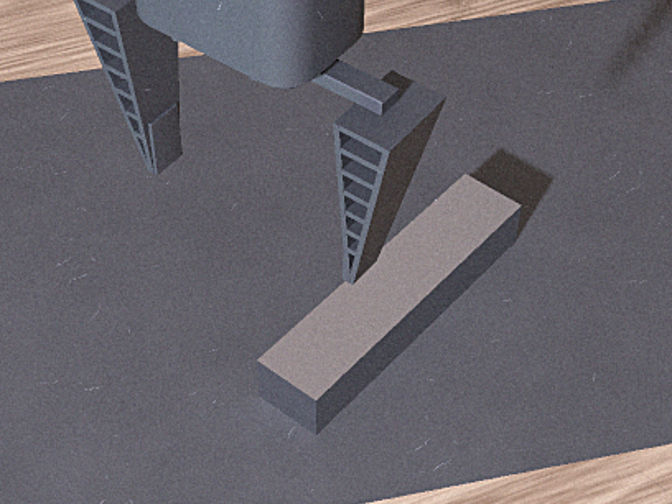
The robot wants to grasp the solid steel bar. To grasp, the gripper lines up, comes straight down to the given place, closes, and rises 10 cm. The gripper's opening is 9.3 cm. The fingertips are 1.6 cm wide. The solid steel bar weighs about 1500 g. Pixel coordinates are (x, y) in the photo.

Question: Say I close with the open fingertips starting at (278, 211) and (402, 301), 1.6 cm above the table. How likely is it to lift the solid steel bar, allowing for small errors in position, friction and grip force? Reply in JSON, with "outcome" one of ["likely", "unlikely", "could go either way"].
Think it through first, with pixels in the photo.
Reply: Way in: a finger hits the solid steel bar at (393, 294).
Answer: {"outcome": "unlikely"}
